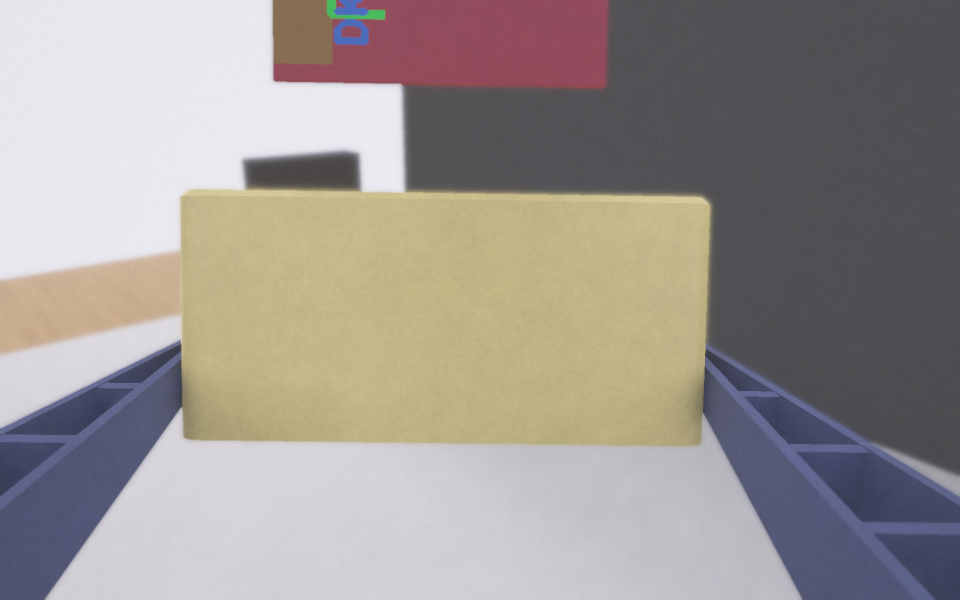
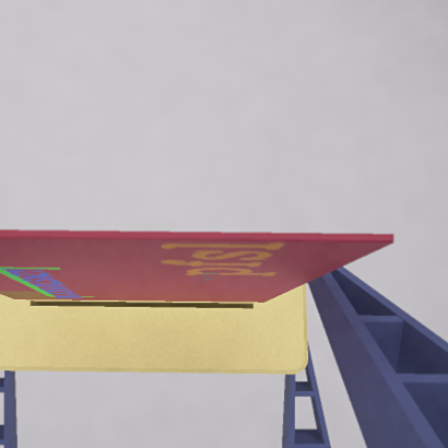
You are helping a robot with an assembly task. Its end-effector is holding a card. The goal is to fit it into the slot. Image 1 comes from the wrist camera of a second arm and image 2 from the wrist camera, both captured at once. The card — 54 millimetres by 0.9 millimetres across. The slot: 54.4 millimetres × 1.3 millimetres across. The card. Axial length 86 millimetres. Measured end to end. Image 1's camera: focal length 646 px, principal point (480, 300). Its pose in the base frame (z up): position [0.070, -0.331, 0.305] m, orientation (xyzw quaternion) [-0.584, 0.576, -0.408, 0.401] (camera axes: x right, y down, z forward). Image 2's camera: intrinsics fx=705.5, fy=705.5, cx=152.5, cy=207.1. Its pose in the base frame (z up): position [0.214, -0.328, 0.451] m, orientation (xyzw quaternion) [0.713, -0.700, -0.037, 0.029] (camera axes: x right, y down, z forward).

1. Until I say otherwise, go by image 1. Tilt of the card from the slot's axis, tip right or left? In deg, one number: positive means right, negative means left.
0
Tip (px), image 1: (439, 85)
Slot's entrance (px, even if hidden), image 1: (438, 202)
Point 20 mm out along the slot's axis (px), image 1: (439, 78)
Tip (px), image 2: (139, 298)
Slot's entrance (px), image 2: (141, 304)
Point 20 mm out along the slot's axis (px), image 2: (139, 298)
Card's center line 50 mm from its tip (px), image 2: (130, 274)
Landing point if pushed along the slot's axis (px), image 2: (141, 304)
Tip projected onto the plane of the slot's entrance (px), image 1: (438, 202)
